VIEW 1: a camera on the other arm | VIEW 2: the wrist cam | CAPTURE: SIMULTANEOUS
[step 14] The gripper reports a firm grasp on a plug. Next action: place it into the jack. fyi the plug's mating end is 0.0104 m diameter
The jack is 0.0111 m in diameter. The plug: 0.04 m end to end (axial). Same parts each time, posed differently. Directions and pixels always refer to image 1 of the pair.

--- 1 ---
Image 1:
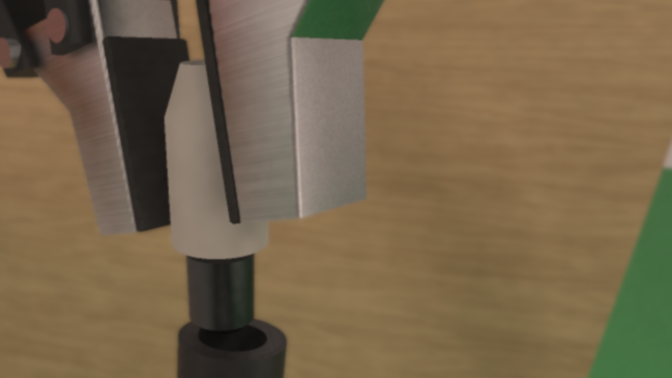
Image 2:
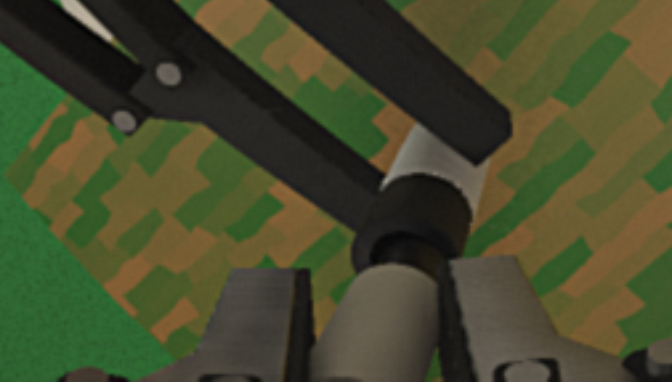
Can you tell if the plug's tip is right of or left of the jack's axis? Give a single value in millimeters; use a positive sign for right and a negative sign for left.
-1.7

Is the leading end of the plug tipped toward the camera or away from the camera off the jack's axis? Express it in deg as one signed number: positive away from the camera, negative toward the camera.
4

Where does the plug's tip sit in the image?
(221, 323)

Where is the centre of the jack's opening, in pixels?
(232, 336)

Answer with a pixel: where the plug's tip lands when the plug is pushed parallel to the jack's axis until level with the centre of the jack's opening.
(221, 332)

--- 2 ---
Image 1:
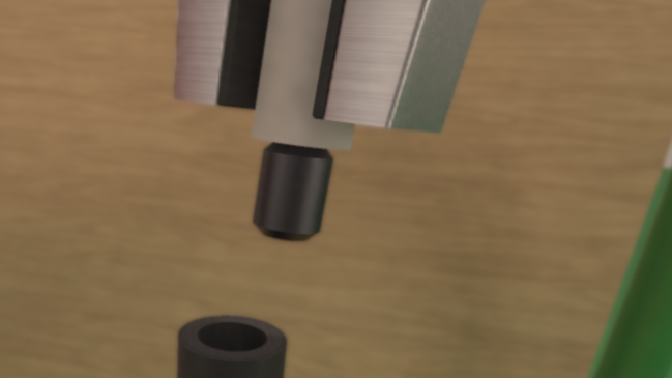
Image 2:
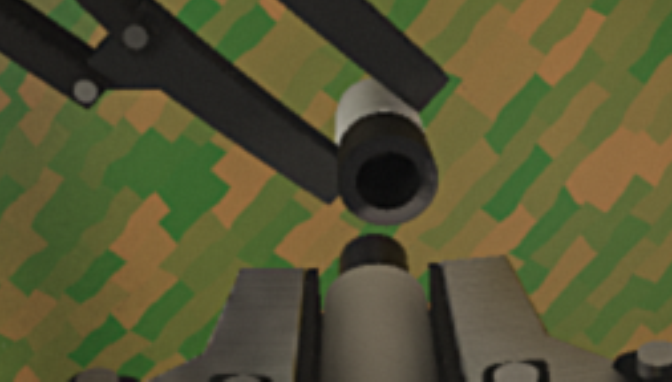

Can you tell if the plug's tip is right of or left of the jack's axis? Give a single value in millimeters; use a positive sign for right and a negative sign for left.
6.9

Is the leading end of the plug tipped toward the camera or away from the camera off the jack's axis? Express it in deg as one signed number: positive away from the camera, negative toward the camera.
-4

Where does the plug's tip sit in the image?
(284, 236)

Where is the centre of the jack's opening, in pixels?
(232, 336)

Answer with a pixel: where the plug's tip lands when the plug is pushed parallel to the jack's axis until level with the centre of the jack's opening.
(276, 330)

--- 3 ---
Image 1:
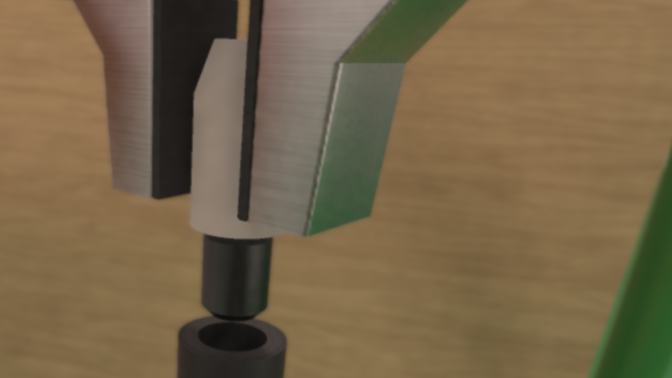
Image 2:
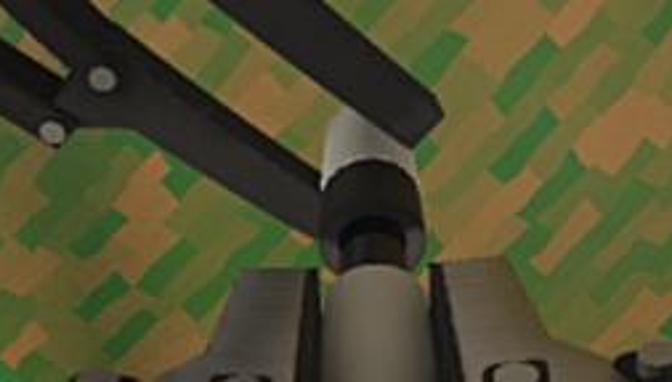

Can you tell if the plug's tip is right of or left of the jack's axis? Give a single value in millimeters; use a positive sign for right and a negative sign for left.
0.0

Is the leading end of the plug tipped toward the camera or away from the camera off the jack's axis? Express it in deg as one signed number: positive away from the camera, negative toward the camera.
0

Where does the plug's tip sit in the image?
(233, 312)

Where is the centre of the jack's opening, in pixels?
(232, 336)

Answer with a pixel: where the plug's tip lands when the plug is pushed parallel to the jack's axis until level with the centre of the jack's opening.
(232, 336)

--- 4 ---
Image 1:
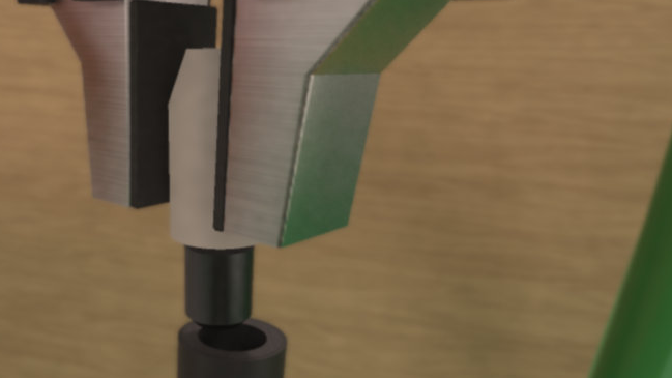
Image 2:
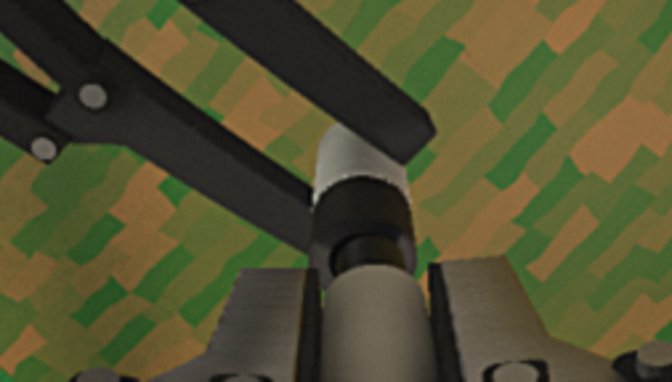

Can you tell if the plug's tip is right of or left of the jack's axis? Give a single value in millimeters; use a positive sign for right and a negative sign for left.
-2.3

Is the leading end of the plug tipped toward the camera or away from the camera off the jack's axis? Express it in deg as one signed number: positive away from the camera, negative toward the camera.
1

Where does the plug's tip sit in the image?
(218, 320)

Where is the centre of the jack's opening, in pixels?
(232, 336)

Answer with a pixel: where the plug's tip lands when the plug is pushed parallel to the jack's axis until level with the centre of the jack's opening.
(217, 338)
